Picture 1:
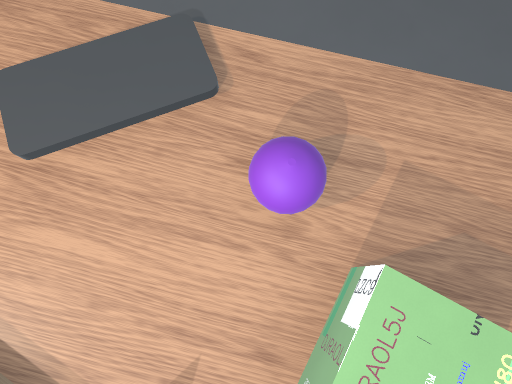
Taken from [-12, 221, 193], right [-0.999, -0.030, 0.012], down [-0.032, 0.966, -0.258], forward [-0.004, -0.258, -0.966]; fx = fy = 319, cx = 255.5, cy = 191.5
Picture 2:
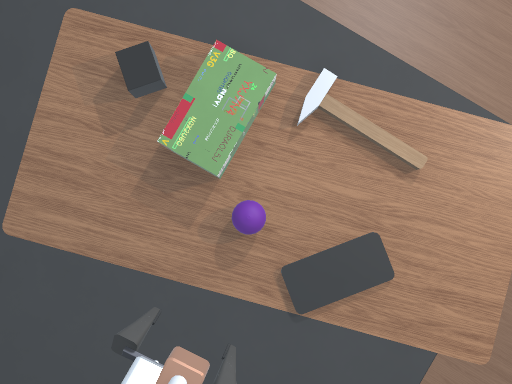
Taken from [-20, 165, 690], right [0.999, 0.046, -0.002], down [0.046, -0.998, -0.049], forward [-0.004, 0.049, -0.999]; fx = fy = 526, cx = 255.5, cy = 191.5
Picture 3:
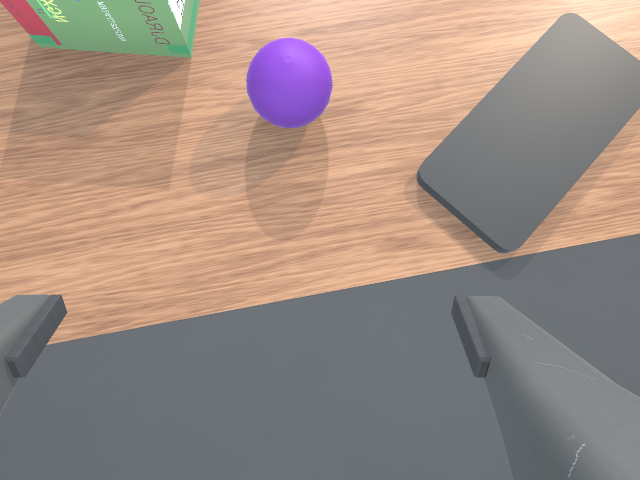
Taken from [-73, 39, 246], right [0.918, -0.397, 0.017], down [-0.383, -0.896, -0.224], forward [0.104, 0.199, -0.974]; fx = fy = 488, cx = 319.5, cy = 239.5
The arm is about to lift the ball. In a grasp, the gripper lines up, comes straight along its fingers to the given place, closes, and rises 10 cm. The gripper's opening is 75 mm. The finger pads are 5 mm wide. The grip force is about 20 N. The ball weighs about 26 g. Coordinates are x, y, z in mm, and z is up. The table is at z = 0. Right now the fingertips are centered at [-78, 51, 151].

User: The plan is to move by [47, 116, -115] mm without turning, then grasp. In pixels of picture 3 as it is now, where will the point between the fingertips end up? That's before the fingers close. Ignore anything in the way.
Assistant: [286, 66]

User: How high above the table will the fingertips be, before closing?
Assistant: 36 mm

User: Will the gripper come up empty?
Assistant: Yes

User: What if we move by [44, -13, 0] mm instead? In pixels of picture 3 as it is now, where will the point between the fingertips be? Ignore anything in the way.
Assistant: [490, 277]

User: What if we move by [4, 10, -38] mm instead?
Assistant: [276, 278]
